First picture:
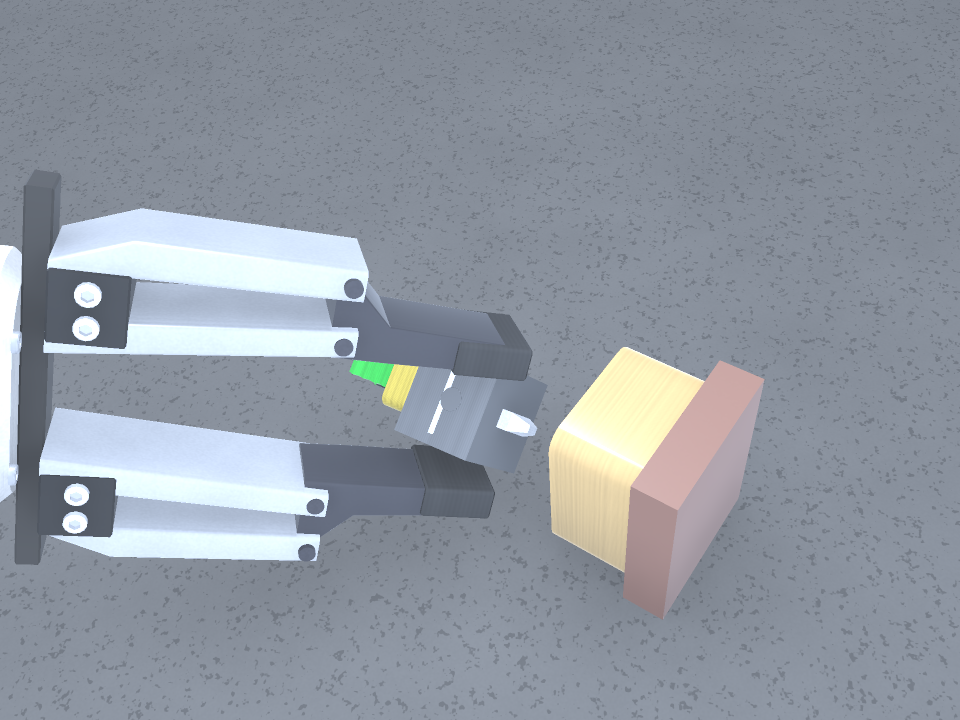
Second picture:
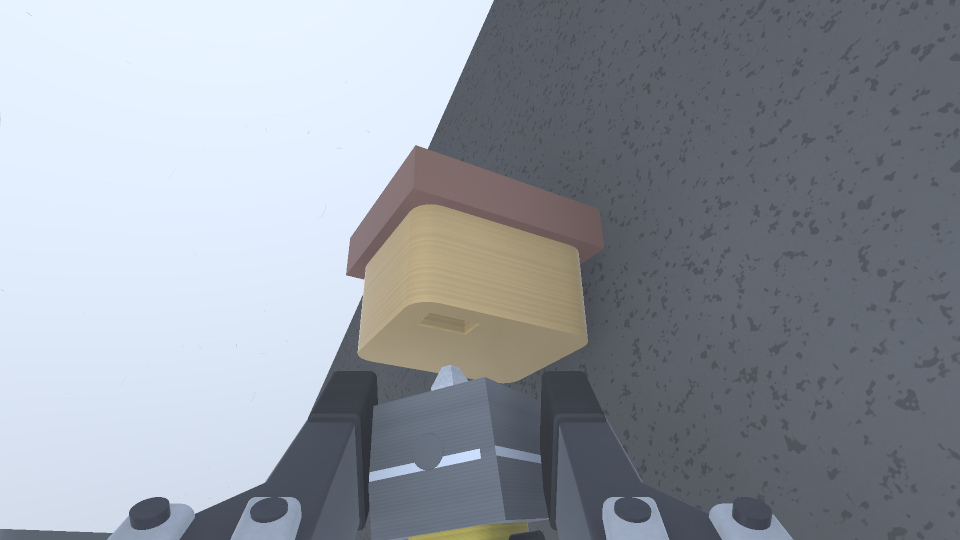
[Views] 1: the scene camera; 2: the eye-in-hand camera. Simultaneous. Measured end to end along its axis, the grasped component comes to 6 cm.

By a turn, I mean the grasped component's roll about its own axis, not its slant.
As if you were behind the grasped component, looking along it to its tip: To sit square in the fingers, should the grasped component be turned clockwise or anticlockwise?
clockwise
